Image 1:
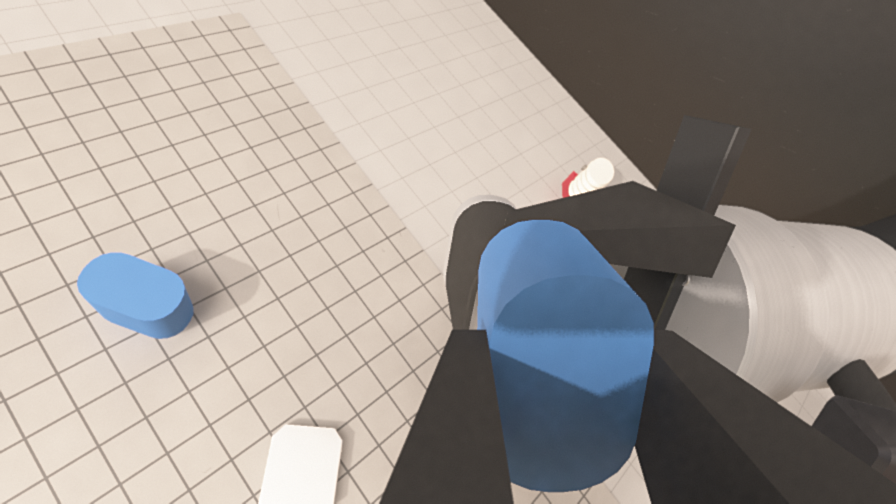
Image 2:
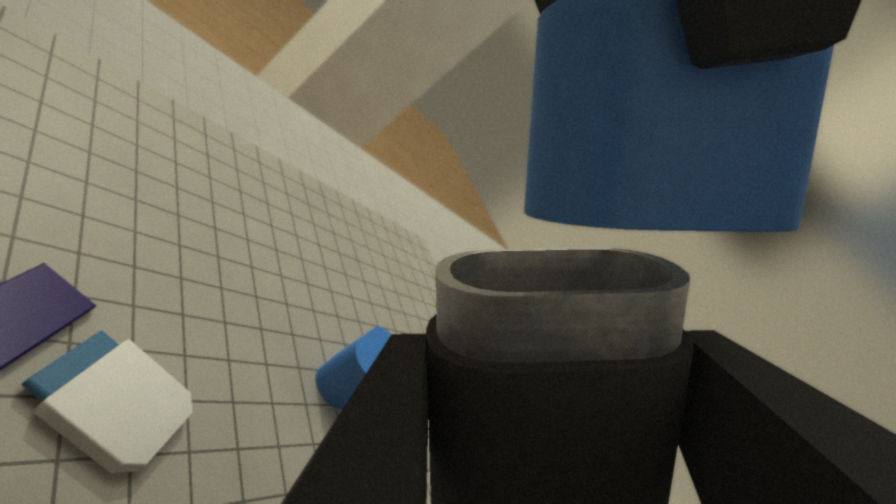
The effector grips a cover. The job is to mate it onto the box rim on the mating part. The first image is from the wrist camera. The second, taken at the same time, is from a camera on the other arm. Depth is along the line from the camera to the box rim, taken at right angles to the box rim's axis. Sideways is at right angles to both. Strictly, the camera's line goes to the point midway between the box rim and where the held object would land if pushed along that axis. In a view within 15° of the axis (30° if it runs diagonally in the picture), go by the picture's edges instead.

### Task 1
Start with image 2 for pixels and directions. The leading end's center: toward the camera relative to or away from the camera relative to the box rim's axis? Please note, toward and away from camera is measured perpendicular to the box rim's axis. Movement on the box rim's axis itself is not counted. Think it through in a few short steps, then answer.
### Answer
Image 2: leading end at [653, 220], box rim at [557, 267]
Image 1: leading end at [534, 309], box rim at [519, 348]
Let g be the gap along the axis, d the offset away from image 2's camera, and s the offset to the right in image 2
s ≈ 15.6 mm
In image 2 it looks 9.7 mm out along the axis: 0.95 g + 0.31 d - 0.03 s = 9.7
In image 1 it looks -7.7 mm out along the axis: 0.63 g - 0.61 d - 0.49 s = -7.7
Solving: g = 8.0 mm, d = 8.3 mm
Answer: away
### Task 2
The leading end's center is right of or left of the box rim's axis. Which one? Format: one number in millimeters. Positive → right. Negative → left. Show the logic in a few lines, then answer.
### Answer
Leading end at [653, 220], box rim at [557, 267]
Gap along the axis ≈ 8.0 mm
Pushed straight on, it lands at [648, 262]
Its miss has a component of 90.4 px right
Scale that way ≈ 5.81 px/mm
Offset = 90.4 / 5.81 = 15.6 mm
Answer: 15.6
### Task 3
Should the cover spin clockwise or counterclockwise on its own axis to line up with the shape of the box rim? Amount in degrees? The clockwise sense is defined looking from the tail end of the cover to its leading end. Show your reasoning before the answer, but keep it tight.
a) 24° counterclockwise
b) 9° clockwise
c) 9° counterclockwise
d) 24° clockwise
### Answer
Across its leading end, its midline runs from [530, 217] to [763, 222]
Matched to the box rim, that would run from [525, 215] to [779, 224]
So it's rolled about 9° counterclockwise
Answer: b
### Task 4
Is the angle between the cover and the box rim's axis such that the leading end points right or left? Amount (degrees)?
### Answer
left, 1°
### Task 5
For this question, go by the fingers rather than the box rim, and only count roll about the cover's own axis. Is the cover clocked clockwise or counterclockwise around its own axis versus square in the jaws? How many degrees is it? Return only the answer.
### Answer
0°
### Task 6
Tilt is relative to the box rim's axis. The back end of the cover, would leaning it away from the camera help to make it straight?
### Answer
No
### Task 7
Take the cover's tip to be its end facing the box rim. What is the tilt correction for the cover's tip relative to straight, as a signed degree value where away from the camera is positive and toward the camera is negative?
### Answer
+6°
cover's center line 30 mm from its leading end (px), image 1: [562, 384]
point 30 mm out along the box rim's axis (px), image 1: [550, 430]
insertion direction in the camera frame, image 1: [-0.08, -0.41, 0.91]
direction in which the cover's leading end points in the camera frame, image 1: [0.01, -0.34, 0.94]
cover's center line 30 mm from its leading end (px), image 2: [676, 41]
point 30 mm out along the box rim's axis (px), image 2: [568, 90]
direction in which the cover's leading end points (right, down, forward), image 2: [-0.04, 0.98, 0.19]
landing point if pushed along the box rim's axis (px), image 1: [526, 293]
